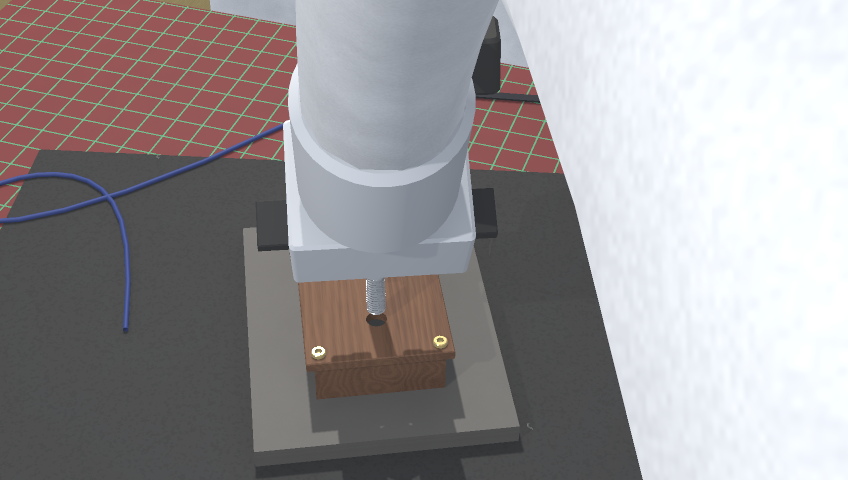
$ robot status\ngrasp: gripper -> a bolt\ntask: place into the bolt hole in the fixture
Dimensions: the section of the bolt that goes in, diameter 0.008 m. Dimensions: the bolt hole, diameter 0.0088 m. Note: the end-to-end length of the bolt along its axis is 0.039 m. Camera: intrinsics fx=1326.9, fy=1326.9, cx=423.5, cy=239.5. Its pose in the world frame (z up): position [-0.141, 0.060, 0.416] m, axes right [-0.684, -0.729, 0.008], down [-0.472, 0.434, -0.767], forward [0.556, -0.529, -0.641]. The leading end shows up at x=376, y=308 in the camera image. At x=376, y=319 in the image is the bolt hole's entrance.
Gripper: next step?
It's lined up and straight, so slide it straight in.
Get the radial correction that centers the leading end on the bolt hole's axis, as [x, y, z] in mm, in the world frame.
[-0.2, 0.2, 0.0]
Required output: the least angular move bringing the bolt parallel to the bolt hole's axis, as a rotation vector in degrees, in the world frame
[0, 0, 0]
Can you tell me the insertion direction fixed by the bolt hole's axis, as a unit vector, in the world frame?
[0.00, 0.00, -1.00]
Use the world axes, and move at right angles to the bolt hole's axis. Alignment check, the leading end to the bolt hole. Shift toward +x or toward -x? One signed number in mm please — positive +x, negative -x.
0
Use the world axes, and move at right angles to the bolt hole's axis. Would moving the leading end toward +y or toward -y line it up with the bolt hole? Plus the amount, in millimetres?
0 mm
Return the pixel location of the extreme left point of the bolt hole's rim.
x=366, y=319
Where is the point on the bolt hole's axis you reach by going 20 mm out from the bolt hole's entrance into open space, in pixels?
x=375, y=283
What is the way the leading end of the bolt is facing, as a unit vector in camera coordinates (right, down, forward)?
[0.00, 0.77, 0.64]
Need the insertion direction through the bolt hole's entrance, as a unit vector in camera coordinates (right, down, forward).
[-0.01, 0.77, 0.64]
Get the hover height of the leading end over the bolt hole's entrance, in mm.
6
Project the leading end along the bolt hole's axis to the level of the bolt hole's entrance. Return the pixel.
x=376, y=318
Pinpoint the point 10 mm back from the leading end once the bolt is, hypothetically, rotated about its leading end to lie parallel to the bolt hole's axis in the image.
x=375, y=291
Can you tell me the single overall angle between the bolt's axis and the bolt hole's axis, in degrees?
0.4
